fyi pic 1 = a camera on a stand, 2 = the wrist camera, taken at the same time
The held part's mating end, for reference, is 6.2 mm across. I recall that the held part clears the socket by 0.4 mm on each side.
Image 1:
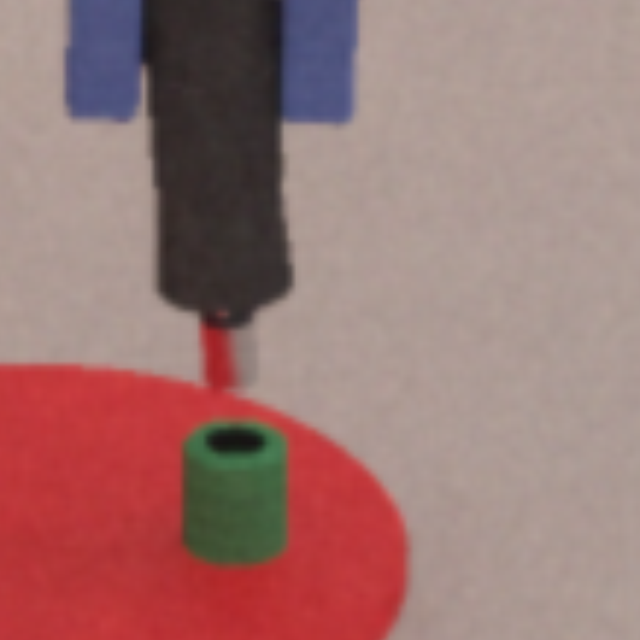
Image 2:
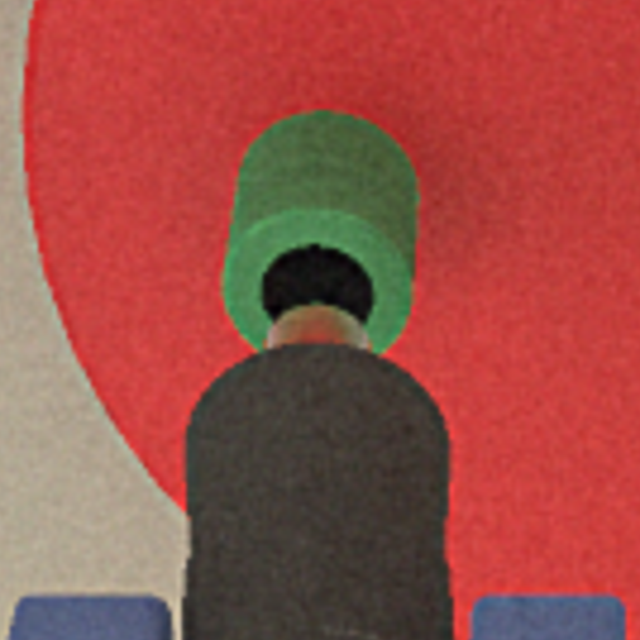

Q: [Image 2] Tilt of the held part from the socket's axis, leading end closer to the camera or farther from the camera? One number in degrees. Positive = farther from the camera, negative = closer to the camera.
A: 0.8
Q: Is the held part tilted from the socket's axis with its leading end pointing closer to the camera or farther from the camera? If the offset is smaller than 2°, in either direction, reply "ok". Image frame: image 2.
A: ok
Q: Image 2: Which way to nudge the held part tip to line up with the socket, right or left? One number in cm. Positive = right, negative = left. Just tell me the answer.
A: 0.0
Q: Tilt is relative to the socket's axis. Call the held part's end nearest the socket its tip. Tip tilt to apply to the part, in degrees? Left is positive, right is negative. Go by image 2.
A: -3.2°
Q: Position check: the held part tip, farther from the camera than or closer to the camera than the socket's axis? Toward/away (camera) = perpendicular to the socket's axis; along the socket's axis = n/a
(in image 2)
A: closer
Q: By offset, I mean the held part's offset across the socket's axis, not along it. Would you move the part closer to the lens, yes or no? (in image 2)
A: No
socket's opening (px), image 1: [235, 441]
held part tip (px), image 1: [231, 379]
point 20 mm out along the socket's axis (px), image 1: [236, 278]
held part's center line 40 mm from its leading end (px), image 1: [210, 43]
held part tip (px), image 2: [317, 347]
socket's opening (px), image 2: [317, 294]
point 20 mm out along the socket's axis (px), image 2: [297, 478]
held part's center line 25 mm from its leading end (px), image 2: [318, 595]
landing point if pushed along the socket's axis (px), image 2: [325, 273]
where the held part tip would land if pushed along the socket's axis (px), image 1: [230, 447]
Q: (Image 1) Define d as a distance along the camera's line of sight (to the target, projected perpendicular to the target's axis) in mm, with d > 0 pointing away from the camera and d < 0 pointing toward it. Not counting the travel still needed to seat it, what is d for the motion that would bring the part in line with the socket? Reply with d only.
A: 1
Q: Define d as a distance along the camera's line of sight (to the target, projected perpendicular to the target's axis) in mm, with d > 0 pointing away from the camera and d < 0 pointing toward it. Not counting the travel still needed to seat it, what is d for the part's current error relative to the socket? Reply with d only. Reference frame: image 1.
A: -1
